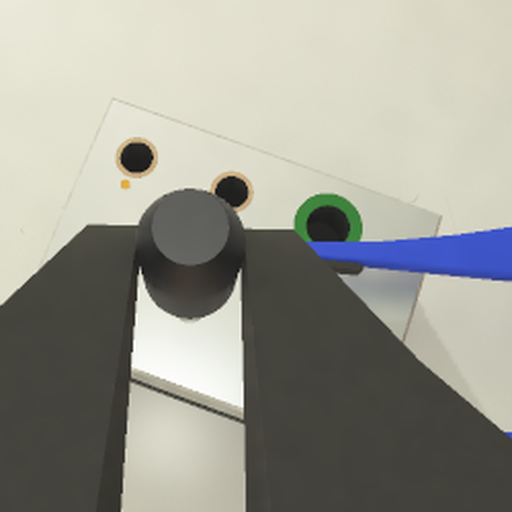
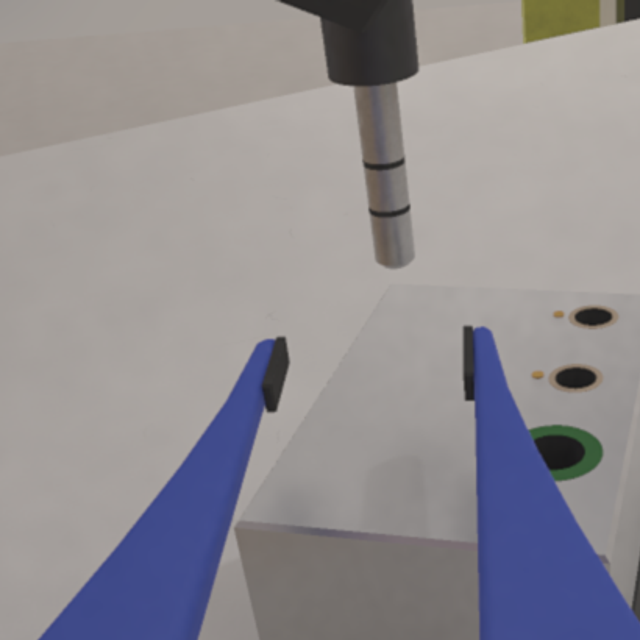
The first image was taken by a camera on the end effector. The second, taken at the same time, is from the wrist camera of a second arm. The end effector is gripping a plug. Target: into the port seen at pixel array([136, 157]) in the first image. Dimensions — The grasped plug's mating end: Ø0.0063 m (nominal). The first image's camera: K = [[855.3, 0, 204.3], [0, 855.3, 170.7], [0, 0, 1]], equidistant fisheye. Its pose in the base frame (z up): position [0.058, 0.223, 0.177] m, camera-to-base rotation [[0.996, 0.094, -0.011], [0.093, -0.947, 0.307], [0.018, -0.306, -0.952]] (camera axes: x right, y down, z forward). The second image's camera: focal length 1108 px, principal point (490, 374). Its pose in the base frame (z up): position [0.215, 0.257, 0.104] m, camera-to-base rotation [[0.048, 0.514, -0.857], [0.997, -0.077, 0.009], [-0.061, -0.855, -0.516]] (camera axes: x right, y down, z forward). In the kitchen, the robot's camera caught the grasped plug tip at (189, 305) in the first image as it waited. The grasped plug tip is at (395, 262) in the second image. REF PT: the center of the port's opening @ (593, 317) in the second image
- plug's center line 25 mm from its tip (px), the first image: (190, 279)
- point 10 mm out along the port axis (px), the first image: (133, 141)
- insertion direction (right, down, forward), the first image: [-0.02, 0.31, 0.95]
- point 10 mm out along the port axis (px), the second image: (592, 266)
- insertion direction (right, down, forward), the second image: [0.06, 0.85, 0.52]
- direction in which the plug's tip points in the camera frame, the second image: [0.06, 0.85, 0.52]
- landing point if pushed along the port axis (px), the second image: (408, 372)
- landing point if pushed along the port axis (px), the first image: (189, 321)
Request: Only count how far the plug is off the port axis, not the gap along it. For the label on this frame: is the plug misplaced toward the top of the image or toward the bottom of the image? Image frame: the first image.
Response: Bottom
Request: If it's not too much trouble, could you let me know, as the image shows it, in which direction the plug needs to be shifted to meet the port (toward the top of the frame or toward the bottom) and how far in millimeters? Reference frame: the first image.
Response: Toward the top of the frame, 33.9 mm
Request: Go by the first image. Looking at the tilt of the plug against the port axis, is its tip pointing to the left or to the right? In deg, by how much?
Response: 0°
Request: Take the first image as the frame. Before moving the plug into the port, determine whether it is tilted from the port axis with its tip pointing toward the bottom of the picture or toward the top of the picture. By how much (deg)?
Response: 0°
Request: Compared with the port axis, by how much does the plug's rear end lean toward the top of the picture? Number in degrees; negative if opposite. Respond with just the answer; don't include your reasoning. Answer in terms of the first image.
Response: 0
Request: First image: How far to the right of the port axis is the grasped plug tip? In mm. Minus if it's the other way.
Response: 11.2
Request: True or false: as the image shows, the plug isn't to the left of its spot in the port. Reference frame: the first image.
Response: True
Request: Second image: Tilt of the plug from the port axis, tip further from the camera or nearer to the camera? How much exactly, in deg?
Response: 0°
